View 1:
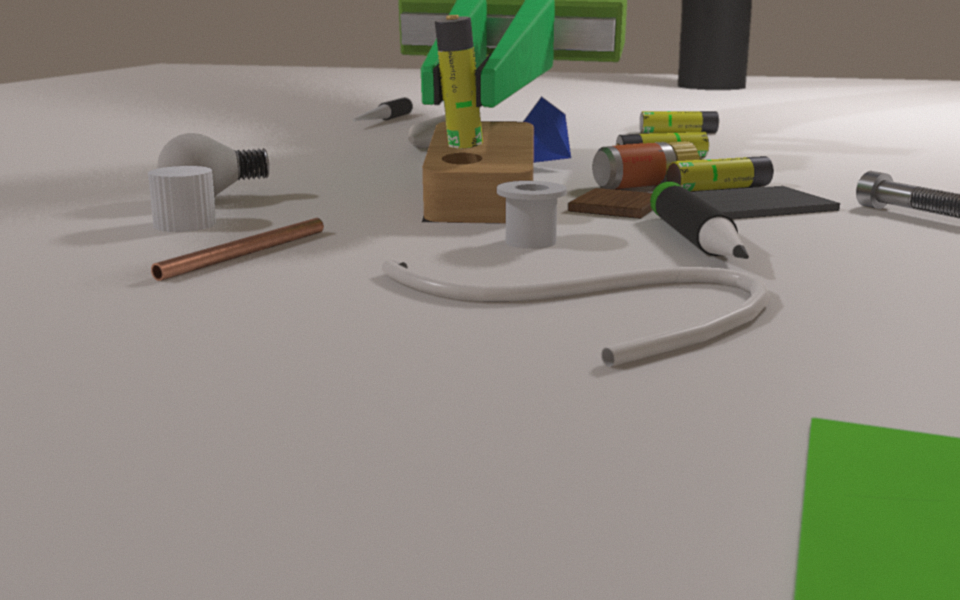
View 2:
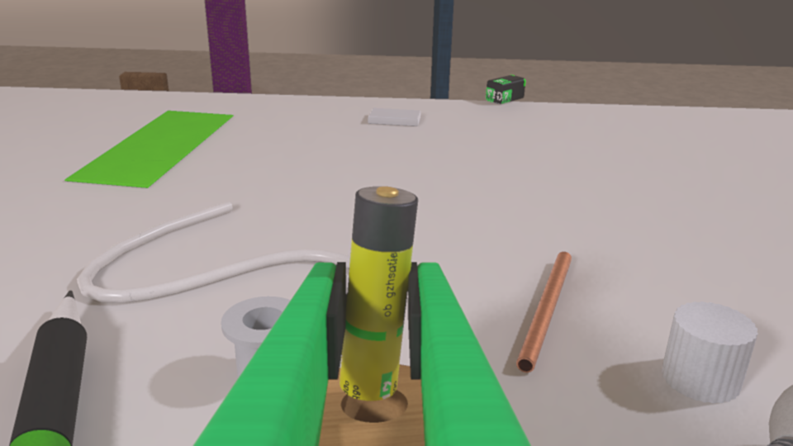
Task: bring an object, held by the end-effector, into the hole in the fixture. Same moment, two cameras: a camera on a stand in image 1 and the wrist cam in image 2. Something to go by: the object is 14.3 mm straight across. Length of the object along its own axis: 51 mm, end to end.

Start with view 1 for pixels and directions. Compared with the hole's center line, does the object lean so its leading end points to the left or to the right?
Right

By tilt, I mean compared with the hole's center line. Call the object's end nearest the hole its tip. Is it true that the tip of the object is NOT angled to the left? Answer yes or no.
yes
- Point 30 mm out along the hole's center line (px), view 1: [461, 85]
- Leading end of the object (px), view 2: [368, 385]
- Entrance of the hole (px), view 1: [462, 158]
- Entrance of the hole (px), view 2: [374, 403]
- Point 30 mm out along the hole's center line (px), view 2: [373, 295]
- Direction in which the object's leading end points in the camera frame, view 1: [0.10, 0.91, 0.40]
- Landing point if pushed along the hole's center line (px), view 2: [368, 405]
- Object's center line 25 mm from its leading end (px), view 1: [459, 83]

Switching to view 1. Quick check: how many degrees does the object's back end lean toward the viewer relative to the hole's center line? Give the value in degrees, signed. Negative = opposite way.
-2

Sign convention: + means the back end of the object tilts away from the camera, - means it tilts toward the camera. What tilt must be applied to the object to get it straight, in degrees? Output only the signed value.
-2
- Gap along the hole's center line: 6 mm
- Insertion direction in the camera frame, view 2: [0.00, 0.94, 0.34]
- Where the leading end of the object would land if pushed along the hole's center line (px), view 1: [466, 157]
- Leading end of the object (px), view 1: [465, 144]

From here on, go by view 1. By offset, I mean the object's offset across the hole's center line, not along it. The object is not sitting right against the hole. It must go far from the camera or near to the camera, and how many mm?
Near to the camera, by 1 mm.
